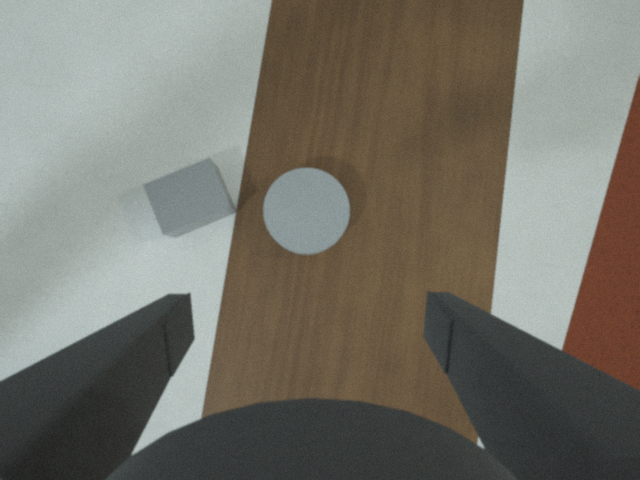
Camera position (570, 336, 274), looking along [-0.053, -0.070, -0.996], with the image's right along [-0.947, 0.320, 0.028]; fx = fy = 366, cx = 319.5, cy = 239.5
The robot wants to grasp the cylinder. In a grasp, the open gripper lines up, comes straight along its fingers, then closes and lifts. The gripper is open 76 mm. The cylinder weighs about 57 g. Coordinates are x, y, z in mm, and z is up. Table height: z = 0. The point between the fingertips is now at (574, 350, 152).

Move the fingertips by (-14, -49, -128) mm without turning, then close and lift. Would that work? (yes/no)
no
